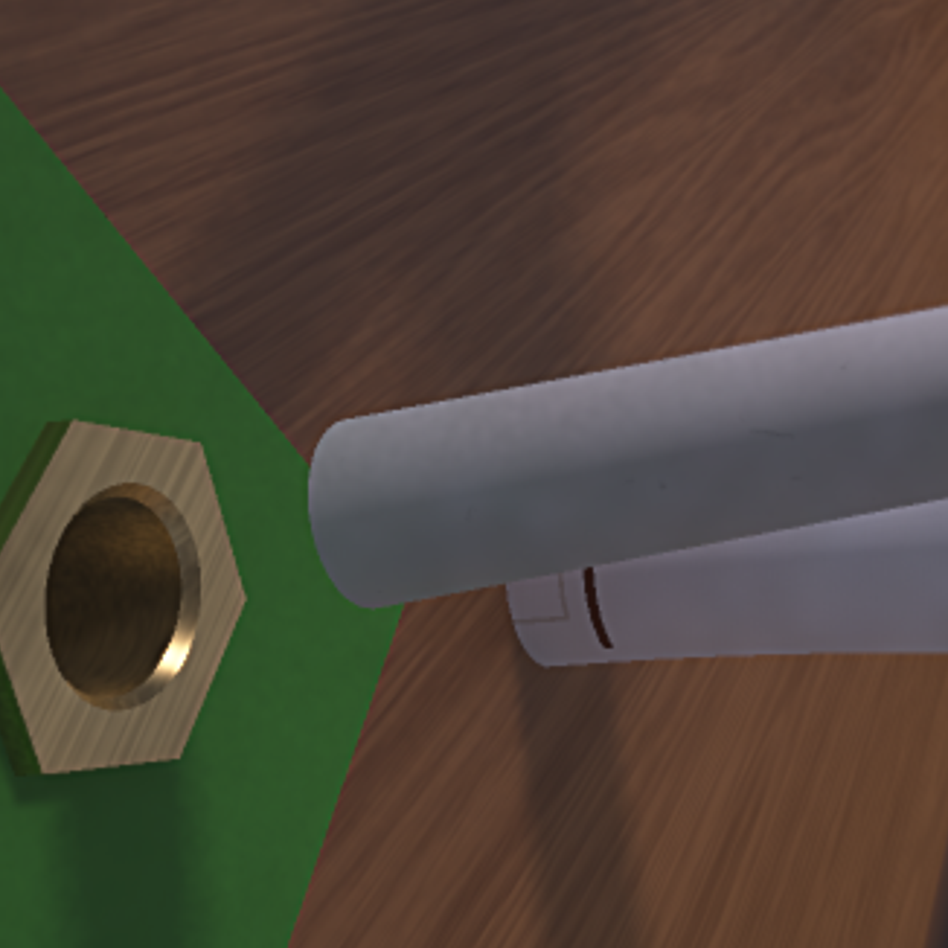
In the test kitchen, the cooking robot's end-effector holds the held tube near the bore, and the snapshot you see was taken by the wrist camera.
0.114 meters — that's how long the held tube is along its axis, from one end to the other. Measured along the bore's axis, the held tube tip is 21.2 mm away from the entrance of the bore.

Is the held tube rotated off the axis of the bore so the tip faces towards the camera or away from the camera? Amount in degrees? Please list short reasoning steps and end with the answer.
If it were straight, the held tube would be seen about 61° from end-on
It's seen about 62° from end-on
Its back end leans 62 - 61 = 1° away from the camera, so its tip points towards the camera
Final answer: Towards, 1 degree
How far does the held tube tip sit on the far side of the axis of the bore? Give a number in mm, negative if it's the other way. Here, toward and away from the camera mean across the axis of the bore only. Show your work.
Tip at (363, 513), bore at (128, 595)
Gap along the axis ≈ 21.2 mm
Pushed straight in, it lands at (138, 529)
Its miss has a component of 9.9 px away from the camera
Scale that way ≈ 7.42 px/mm
Offset = 9.9 / 7.42 = 1.3 mm
Final answer: 1.3
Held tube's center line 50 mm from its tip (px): (887, 413)
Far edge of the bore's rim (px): (193, 588)
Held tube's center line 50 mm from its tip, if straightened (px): (892, 474)
